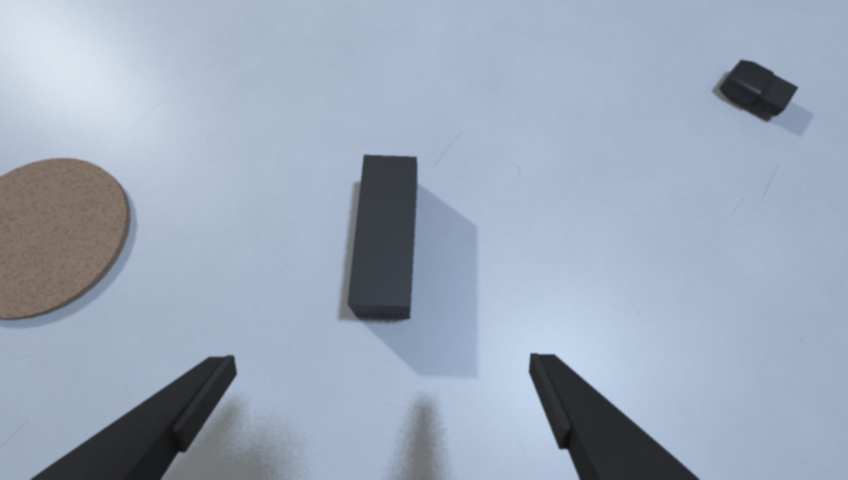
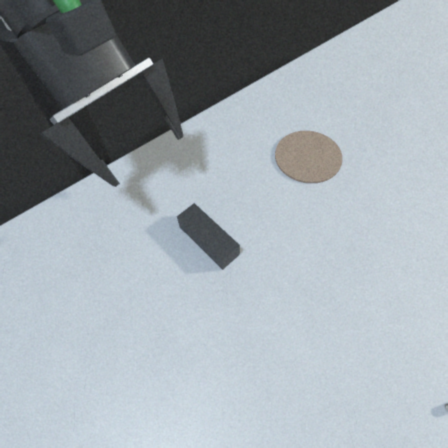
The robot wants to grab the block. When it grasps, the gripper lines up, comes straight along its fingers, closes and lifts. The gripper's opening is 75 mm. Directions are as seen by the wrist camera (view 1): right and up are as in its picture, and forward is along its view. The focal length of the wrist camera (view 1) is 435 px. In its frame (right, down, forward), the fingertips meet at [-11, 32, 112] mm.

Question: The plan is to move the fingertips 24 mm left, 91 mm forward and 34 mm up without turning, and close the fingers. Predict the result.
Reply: It's held firmly, and lifts cleanly.

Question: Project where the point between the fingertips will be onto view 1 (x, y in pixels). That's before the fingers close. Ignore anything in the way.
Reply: [350, 234]

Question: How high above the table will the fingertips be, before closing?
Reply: 19 mm

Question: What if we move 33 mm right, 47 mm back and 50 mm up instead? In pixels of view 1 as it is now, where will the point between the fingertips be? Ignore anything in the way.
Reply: [579, 115]

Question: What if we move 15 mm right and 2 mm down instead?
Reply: [440, 370]
